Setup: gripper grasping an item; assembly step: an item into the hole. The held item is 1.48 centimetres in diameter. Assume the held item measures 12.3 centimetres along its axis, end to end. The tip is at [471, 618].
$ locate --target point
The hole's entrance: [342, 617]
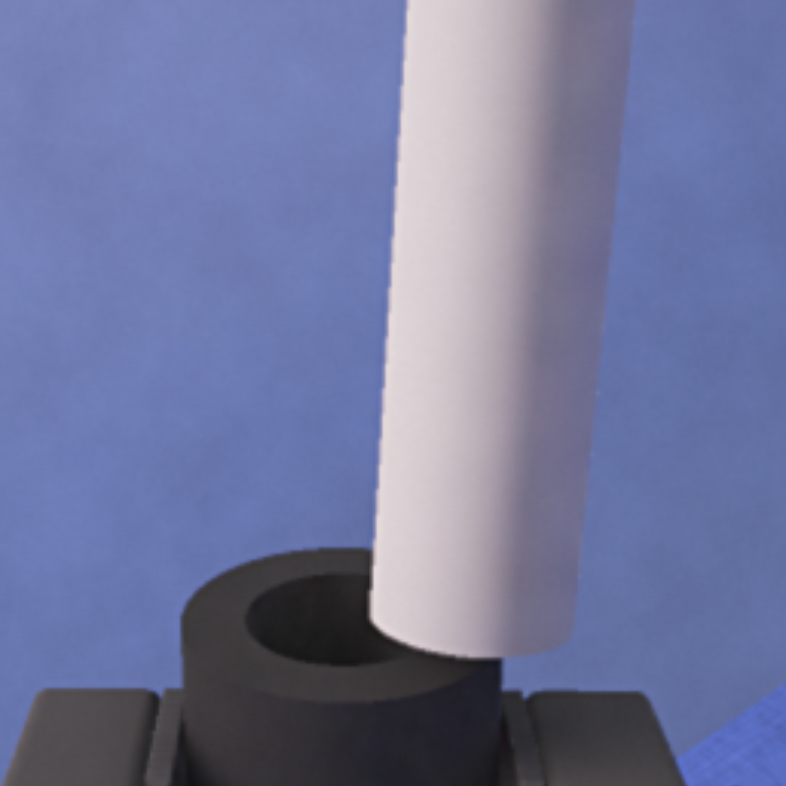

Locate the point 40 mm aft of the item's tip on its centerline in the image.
[516, 52]
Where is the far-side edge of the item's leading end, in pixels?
[467, 584]
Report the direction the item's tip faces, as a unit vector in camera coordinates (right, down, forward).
[-0.05, 0.96, 0.27]
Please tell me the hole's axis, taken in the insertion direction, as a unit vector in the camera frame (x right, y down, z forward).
[0.00, 0.92, 0.38]
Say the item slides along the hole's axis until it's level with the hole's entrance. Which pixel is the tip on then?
[470, 647]
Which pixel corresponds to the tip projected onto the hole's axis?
[342, 589]
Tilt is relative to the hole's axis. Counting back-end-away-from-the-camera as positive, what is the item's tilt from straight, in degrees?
7 degrees
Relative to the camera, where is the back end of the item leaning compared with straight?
Away from the camera
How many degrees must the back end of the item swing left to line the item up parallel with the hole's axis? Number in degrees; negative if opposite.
2
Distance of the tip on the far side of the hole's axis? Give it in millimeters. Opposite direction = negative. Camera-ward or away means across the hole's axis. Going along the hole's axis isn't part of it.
-4.2
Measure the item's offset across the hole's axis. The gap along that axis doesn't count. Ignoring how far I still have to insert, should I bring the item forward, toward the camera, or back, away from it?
I should bring it back.
